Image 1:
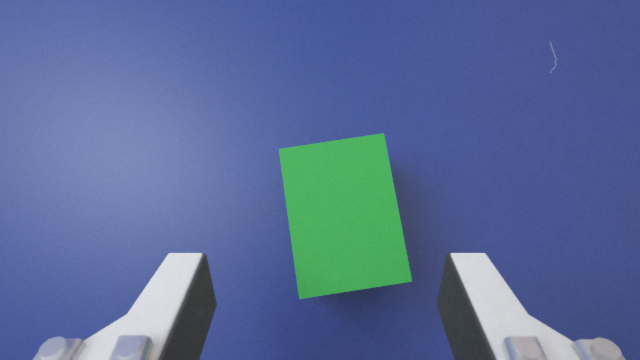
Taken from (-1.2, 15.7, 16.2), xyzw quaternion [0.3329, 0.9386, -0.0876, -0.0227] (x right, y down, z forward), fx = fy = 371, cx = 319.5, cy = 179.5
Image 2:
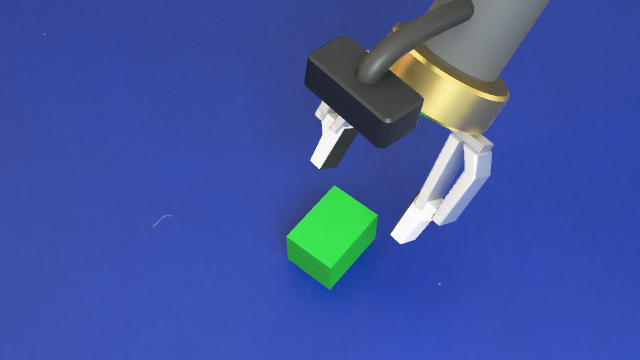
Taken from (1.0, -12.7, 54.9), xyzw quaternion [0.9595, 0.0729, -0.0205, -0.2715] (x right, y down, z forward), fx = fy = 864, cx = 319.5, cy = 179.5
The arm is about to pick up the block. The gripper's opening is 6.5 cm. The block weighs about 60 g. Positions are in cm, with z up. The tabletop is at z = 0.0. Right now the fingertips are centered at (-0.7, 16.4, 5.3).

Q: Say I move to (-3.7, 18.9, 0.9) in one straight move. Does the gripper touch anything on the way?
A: Yes

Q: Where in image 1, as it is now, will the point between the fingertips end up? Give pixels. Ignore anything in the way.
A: (424, 272)

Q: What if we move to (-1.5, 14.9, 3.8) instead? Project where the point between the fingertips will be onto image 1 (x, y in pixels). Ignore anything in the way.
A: (317, 223)

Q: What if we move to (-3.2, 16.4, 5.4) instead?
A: (395, 222)

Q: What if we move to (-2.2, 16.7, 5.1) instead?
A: (371, 252)
